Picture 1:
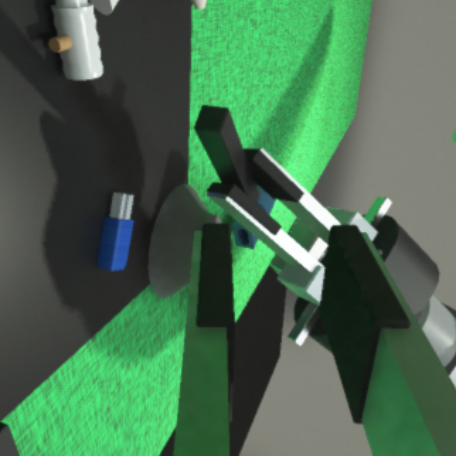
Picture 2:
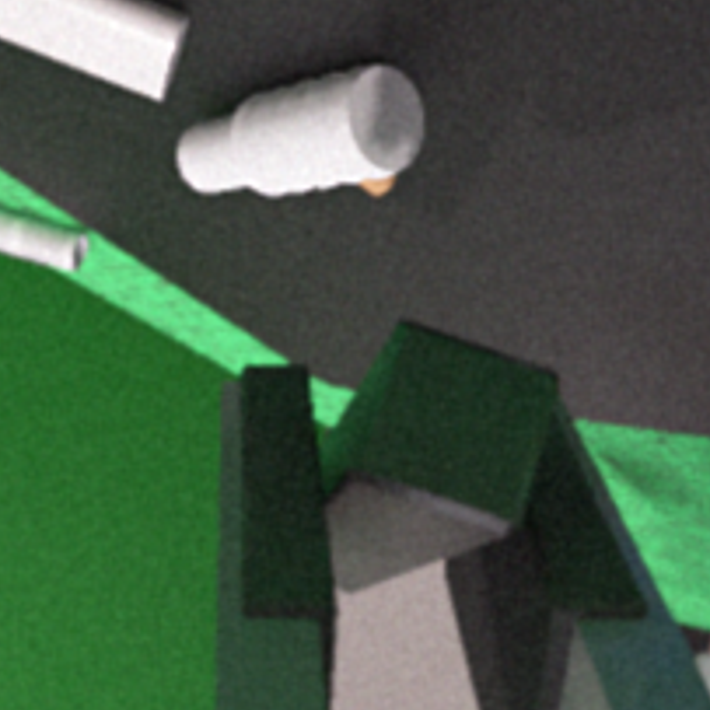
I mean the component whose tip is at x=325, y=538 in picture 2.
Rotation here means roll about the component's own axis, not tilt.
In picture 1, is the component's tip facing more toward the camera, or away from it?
toward

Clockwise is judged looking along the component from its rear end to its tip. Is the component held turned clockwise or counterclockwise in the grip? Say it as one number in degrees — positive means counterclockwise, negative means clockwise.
-18.9

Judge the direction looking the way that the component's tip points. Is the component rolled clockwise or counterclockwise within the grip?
clockwise

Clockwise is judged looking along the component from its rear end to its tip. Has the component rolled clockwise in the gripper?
yes
